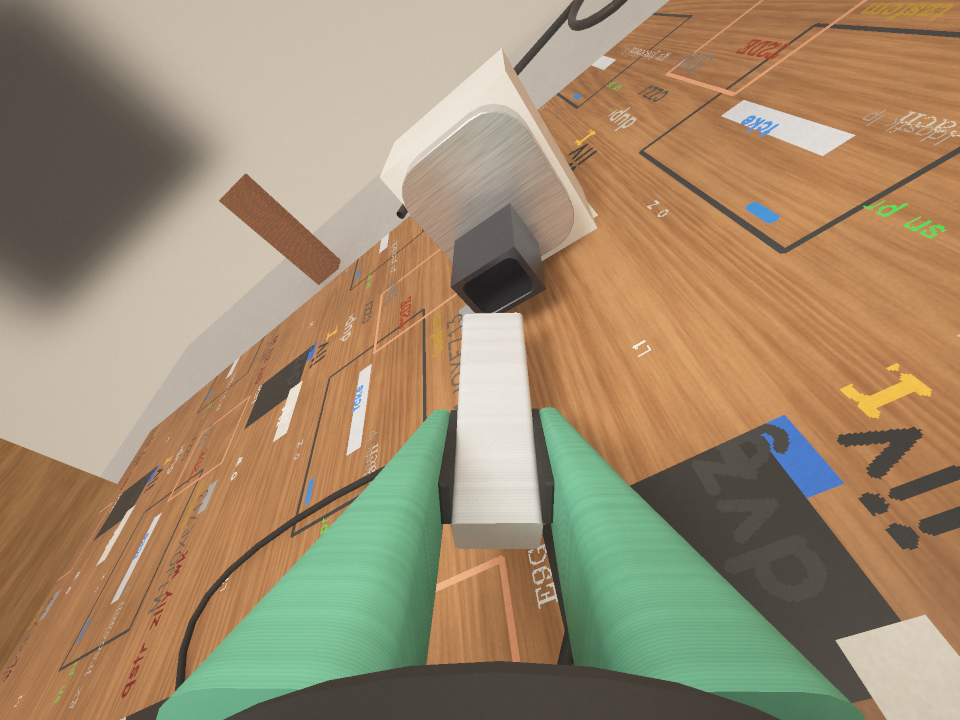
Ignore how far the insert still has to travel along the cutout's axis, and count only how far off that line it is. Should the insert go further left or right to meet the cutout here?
right
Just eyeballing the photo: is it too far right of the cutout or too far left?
It's too far left.
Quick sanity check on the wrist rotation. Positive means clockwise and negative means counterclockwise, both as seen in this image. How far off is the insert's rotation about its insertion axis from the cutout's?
34°
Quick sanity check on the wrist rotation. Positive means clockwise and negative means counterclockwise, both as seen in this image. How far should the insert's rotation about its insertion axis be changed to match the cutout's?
-34°
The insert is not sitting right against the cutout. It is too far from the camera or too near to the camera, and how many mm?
Too far from the camera, by 4.3 mm.
